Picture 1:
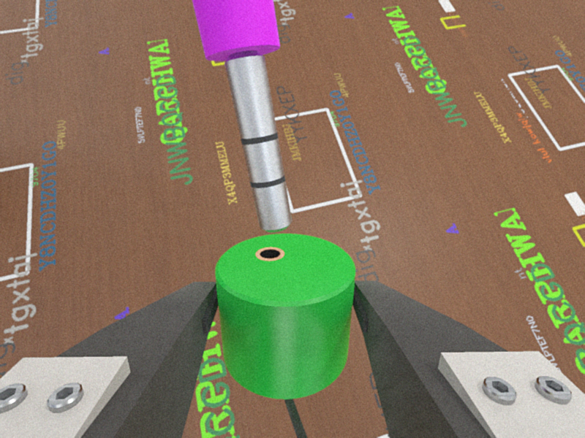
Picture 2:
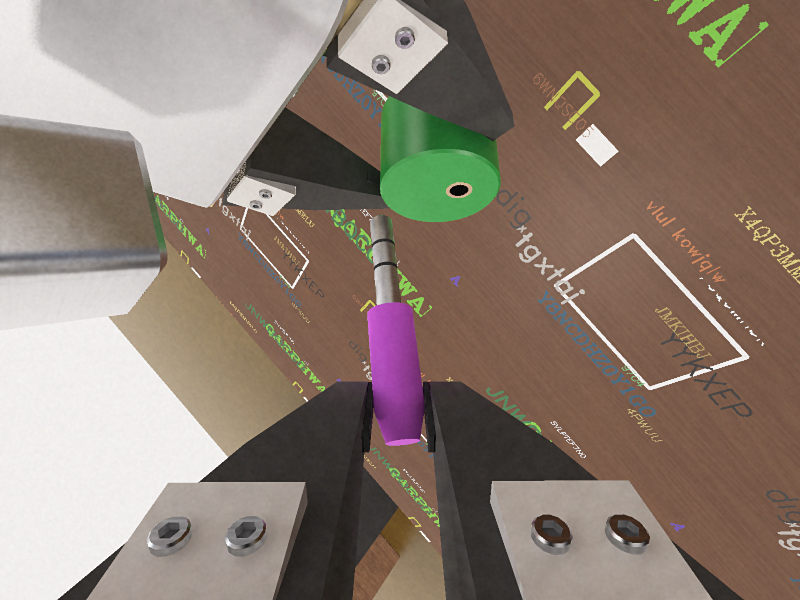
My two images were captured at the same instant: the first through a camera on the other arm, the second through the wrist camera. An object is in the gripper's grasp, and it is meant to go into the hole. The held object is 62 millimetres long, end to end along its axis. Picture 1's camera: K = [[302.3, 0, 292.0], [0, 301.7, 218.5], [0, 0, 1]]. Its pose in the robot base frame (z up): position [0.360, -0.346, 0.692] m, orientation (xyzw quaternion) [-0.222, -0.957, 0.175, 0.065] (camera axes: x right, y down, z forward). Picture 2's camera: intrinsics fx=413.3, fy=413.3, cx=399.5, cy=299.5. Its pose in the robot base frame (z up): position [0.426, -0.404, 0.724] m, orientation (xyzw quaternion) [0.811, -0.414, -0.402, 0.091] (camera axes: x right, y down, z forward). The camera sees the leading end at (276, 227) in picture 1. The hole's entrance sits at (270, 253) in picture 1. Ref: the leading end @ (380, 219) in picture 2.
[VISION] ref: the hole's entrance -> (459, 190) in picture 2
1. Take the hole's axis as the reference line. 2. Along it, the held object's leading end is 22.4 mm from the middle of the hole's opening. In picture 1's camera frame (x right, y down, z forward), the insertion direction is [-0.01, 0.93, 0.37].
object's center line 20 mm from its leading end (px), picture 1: (256, 119)
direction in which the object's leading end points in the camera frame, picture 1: [0.15, 0.92, 0.37]
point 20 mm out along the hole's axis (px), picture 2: (462, 241)
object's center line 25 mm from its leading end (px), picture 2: (388, 295)
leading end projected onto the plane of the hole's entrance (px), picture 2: (381, 156)
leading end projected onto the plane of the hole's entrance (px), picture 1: (277, 321)

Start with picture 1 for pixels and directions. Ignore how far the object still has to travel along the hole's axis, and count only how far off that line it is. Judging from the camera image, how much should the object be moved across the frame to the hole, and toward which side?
1.7 mm toward the left

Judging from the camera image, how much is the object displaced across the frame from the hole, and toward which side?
1.7 mm toward the right

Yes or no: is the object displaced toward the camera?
Yes

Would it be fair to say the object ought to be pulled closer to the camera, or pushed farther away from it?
pushed

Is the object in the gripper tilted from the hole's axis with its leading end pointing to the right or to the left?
right

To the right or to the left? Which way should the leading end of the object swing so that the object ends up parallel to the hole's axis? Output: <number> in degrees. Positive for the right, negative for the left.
-9.2
